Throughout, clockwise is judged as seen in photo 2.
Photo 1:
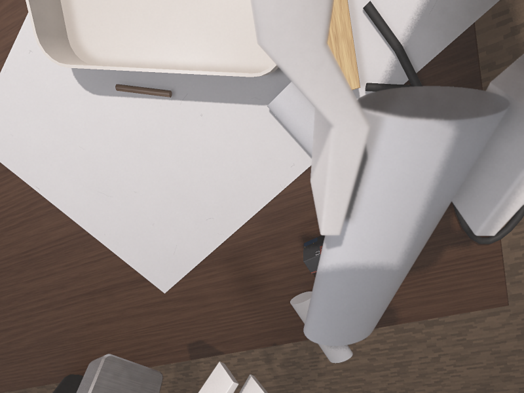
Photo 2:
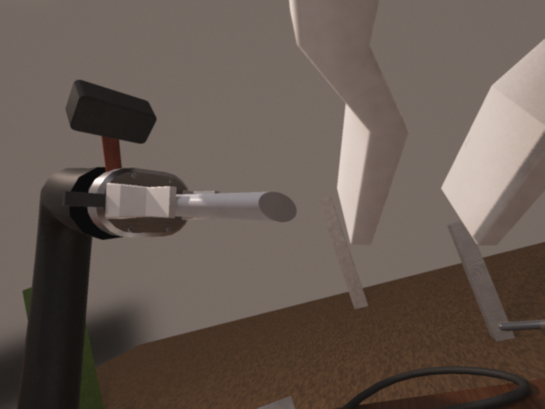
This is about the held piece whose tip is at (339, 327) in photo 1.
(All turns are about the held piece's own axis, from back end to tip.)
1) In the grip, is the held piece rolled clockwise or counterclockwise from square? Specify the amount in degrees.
Clockwise, 8 deg

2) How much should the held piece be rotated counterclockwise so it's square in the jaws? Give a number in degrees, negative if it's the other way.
8
